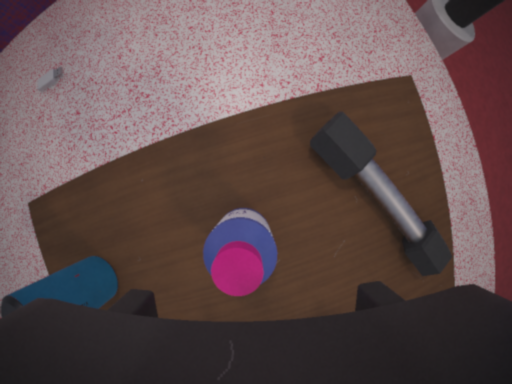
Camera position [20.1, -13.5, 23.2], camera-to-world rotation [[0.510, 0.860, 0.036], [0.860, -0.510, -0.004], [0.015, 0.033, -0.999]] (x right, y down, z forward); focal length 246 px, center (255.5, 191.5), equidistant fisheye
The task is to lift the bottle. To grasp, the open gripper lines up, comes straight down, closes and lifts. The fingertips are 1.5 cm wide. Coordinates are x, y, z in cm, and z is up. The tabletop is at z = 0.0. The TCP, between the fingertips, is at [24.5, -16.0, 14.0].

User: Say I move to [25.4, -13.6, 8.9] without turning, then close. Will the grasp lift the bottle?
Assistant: No.

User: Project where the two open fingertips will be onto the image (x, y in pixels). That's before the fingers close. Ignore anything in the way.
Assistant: [226, 261] and [360, 253]
